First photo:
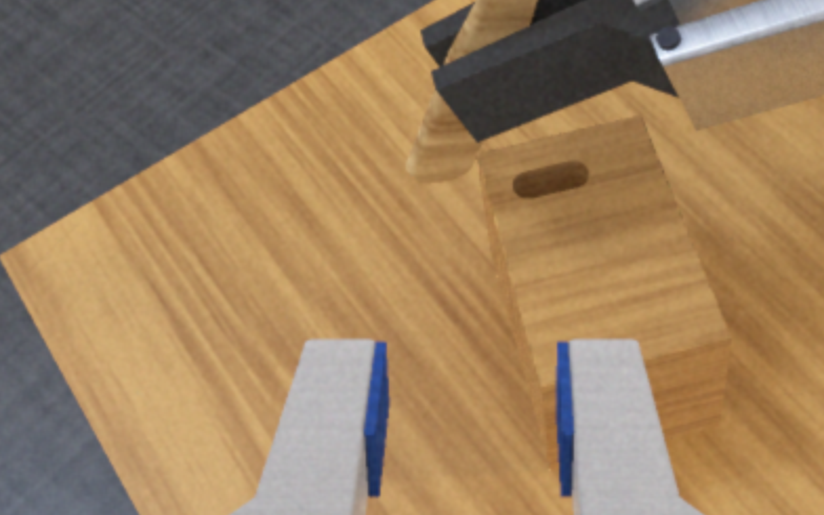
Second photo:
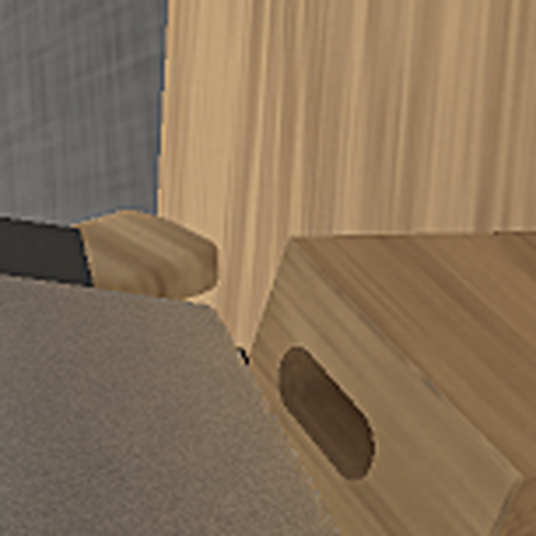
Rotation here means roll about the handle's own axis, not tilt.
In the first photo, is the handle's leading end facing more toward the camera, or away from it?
Away
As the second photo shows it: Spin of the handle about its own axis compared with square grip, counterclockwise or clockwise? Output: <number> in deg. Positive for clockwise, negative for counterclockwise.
-6
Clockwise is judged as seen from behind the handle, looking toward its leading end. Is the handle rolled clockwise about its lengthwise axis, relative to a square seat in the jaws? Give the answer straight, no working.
No
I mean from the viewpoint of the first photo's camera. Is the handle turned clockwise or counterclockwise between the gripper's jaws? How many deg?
Counterclockwise, 6°
